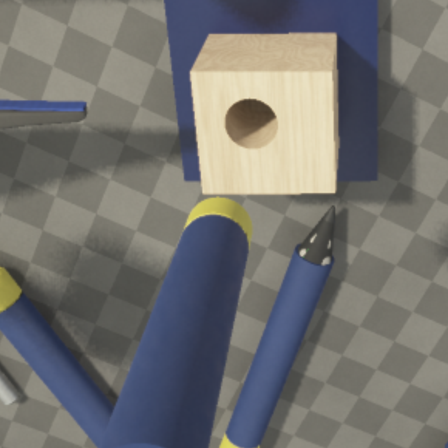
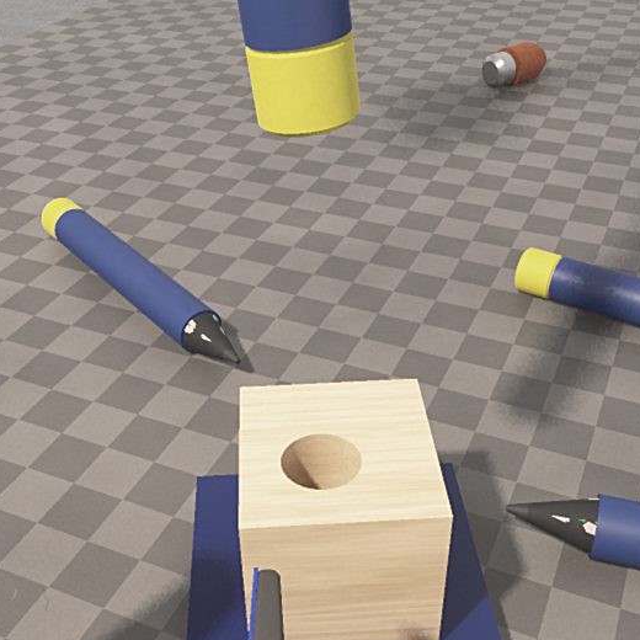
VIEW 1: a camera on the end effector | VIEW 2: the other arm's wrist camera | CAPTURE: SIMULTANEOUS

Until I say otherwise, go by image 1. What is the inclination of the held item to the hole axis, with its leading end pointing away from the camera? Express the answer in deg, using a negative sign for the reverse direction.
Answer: 7
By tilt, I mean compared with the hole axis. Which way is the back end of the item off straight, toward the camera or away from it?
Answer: Toward the camera, by 7°.
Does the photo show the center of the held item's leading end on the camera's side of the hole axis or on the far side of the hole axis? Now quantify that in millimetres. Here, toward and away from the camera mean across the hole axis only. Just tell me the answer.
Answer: camera's side, 1.1 mm
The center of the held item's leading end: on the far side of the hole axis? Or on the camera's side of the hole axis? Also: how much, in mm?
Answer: camera's side, 1.1 mm
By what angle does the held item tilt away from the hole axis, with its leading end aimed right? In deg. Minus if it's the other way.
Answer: 0
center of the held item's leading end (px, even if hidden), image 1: (220, 226)
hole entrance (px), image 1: (251, 124)
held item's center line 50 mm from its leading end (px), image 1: (195, 312)
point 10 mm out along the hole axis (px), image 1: (247, 136)
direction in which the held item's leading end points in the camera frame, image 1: [-0.04, -0.41, 0.91]
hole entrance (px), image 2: (321, 460)
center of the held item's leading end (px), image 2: (310, 120)
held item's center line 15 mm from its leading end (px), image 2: (296, 23)
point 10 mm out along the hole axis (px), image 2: (320, 424)
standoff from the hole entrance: 73.9 mm
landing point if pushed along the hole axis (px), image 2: (315, 460)
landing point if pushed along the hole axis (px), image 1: (251, 120)
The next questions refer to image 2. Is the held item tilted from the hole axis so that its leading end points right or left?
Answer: right
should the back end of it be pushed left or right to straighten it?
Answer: right
